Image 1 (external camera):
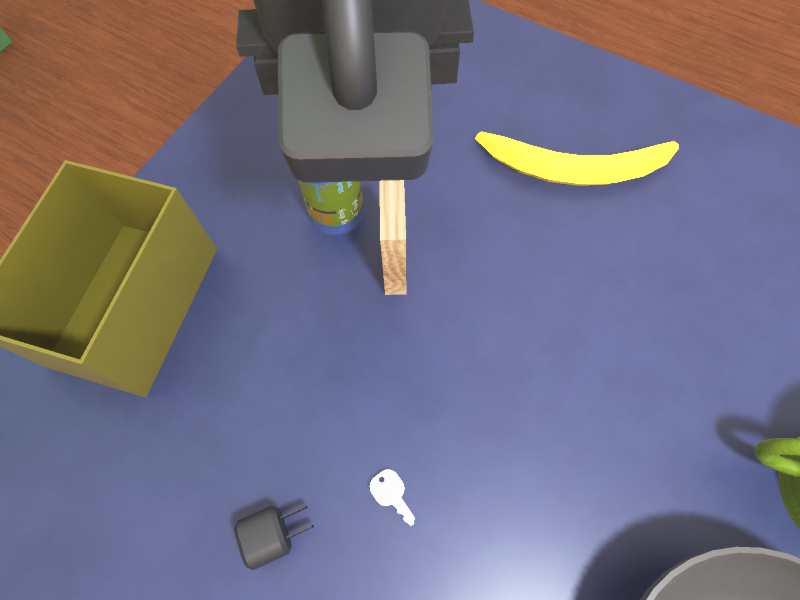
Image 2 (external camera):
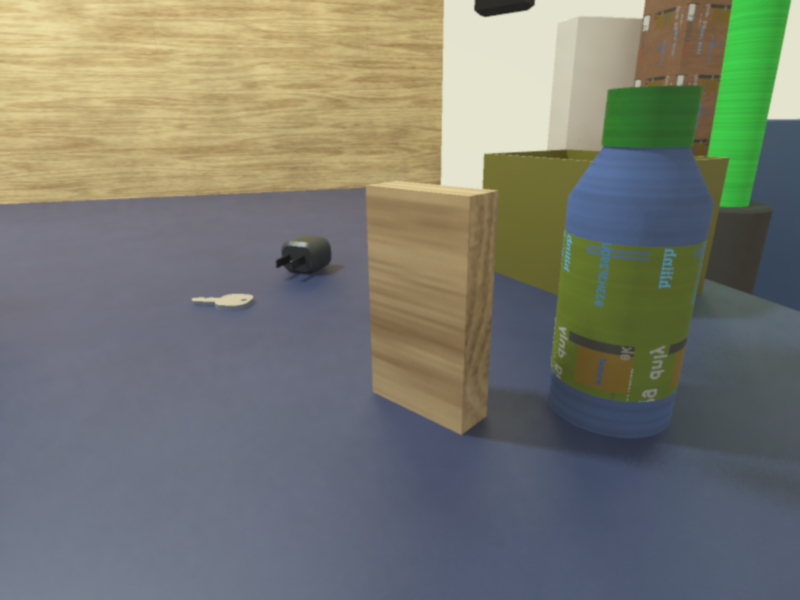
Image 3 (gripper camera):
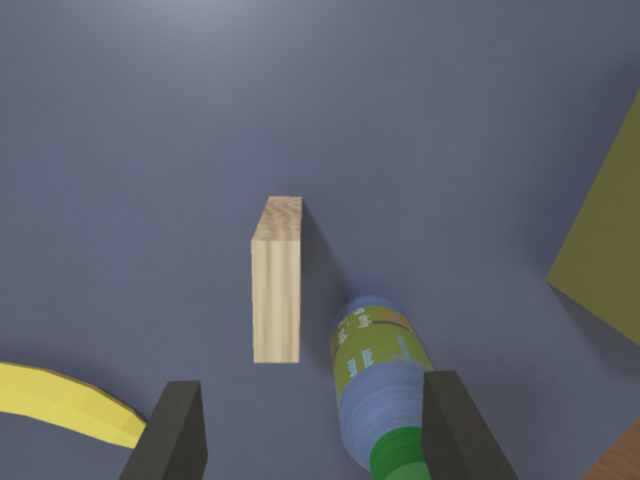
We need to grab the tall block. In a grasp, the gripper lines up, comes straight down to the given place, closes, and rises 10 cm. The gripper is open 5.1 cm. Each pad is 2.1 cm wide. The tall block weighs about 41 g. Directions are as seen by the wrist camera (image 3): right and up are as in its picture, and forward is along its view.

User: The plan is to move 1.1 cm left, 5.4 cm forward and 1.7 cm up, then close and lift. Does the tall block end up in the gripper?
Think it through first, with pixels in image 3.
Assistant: Open fingertips: [212, 310] and [356, 305]
Their height above the table: 9.0 cm
Way in: clear.
Between the pads: nothing. They close 0.2 cm short of it.
Answer: No

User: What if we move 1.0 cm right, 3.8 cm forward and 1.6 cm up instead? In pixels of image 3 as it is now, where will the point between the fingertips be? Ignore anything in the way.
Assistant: [347, 317]

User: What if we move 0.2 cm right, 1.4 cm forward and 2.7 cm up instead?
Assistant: [320, 292]

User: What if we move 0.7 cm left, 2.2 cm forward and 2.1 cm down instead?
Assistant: [291, 455]

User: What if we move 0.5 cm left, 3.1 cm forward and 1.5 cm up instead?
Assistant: [298, 325]

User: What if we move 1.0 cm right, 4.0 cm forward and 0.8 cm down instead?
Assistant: [345, 389]
